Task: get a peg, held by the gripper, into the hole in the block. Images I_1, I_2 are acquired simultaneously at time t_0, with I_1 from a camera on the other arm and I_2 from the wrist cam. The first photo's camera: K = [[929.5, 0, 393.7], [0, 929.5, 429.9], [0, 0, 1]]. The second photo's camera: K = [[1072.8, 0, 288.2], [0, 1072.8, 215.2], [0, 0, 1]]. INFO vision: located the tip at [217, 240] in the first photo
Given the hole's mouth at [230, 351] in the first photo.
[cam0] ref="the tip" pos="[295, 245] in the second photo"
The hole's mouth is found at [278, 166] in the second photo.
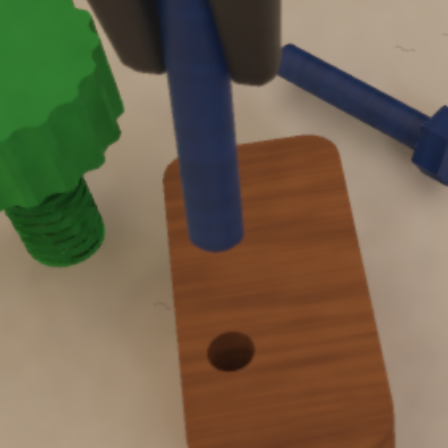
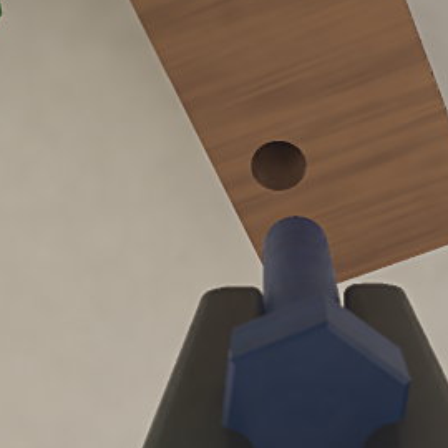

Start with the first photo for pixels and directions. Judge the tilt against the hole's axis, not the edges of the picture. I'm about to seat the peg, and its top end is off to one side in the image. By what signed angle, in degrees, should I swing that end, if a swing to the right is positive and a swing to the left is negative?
-8°

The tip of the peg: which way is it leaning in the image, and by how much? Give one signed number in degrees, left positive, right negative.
8°

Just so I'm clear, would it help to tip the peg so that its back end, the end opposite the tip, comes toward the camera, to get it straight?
Yes

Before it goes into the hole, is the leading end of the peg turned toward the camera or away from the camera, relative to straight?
toward

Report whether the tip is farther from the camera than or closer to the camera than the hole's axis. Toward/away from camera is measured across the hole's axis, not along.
Farther
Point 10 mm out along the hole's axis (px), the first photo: [221, 321]
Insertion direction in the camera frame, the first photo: [0.02, 0.47, 0.88]
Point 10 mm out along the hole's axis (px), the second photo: [278, 194]
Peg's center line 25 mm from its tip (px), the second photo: [301, 302]
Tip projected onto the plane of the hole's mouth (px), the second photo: [293, 151]
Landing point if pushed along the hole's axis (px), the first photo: [246, 342]

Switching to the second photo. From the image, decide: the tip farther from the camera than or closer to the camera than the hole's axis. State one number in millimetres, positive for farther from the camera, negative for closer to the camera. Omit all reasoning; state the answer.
-2.6
